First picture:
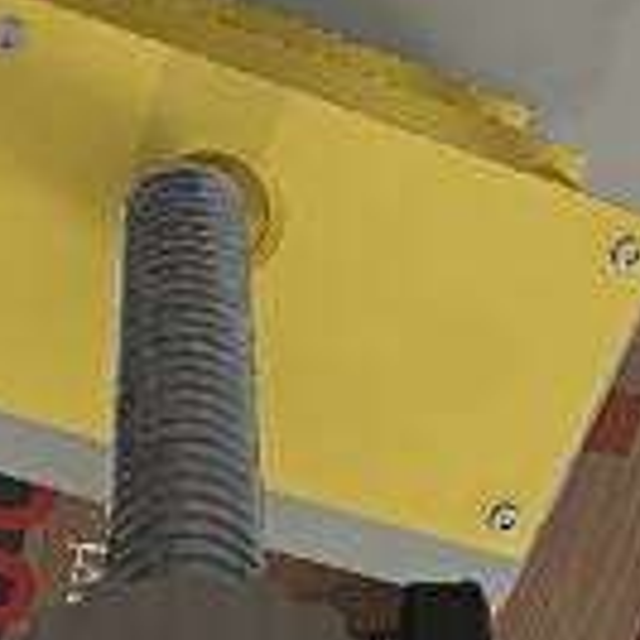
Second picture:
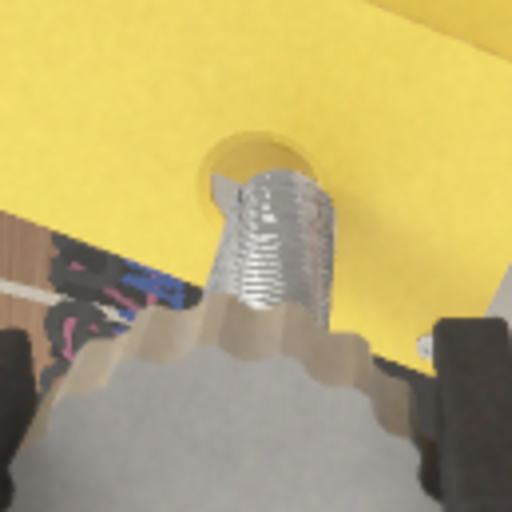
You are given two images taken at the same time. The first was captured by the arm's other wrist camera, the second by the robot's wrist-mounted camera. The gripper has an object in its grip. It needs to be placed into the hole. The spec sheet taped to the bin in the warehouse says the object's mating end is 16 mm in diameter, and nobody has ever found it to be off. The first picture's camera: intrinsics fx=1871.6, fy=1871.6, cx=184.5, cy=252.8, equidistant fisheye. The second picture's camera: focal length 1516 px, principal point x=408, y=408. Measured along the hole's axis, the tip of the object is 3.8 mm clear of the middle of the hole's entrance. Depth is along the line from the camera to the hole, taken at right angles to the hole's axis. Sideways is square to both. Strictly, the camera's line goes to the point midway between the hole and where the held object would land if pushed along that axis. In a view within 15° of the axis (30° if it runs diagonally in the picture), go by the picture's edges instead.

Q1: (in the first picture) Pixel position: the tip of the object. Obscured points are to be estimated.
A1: x=185, y=213

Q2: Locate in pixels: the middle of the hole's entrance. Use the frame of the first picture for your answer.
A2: x=206, y=216

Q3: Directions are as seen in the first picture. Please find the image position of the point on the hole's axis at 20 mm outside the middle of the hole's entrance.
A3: x=233, y=269

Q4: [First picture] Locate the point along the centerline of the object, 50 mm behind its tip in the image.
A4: x=185, y=455

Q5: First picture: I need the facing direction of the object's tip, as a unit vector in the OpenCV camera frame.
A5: [0.00, -0.52, 0.85]

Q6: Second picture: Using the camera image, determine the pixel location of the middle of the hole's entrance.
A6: x=264, y=195

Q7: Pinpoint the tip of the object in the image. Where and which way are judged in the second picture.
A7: x=282, y=219

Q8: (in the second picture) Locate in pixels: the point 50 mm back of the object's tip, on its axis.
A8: x=261, y=338

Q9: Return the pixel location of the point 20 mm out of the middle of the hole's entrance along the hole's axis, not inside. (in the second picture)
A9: x=235, y=261

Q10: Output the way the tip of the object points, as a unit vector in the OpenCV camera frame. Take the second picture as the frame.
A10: [-0.03, -0.39, 0.92]

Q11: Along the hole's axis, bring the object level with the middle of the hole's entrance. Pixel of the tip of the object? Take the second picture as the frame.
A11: x=287, y=207

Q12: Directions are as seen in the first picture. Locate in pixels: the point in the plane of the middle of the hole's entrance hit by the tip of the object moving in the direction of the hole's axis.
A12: x=180, y=204

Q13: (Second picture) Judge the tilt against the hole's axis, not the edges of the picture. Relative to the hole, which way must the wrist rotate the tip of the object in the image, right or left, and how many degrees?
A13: Right, 3.0 degrees

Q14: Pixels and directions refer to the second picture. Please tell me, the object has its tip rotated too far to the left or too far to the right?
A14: Too far to the left.

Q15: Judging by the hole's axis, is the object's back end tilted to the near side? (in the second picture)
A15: yes

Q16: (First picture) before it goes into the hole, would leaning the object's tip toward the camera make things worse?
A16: yes

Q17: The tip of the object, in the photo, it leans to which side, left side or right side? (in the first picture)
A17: right

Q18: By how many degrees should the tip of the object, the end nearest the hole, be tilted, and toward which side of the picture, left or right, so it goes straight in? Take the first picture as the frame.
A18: 12.8° to the left
